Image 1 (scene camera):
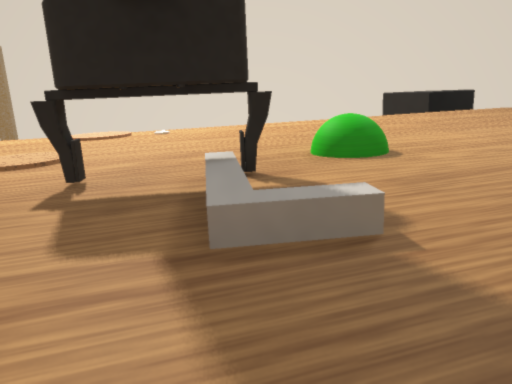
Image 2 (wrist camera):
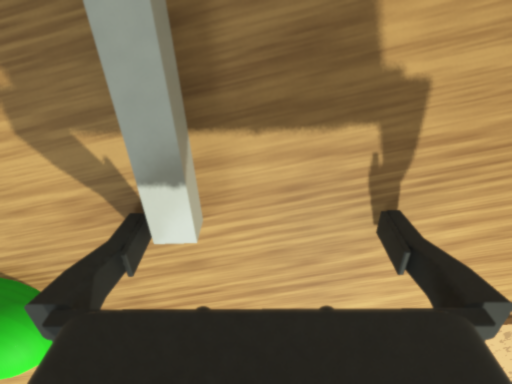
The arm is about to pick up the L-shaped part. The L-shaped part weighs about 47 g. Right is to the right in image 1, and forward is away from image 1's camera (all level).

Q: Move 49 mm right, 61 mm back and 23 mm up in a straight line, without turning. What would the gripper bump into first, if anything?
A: Nothing
